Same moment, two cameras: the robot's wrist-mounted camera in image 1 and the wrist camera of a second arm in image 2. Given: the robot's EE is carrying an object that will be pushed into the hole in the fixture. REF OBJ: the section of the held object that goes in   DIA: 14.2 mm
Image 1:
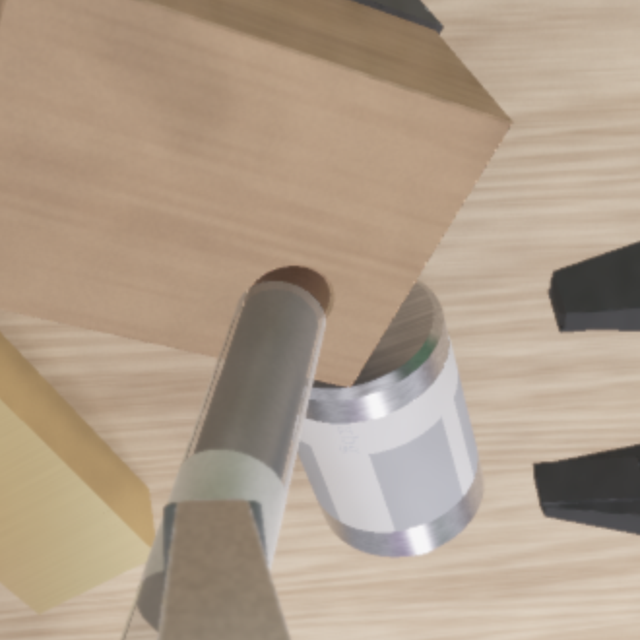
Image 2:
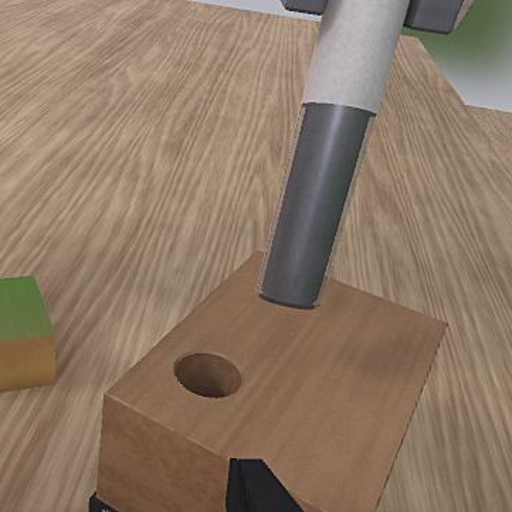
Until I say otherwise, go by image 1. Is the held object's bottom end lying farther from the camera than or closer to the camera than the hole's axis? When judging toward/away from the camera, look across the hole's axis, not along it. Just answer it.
Closer
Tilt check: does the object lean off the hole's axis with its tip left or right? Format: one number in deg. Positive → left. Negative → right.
-21
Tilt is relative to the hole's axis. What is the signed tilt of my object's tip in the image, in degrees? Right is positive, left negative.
21°
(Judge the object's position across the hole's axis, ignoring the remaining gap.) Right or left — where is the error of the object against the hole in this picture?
Left
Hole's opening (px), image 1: (288, 303)
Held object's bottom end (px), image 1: (281, 314)
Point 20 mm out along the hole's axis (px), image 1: (313, 376)
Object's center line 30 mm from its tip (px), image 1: (242, 448)
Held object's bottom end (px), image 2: (286, 301)
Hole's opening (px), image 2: (209, 372)
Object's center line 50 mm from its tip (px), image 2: (357, 36)
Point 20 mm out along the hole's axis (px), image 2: (226, 302)
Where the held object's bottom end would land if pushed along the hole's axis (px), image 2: (264, 367)
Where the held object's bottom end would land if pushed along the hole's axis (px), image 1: (258, 246)
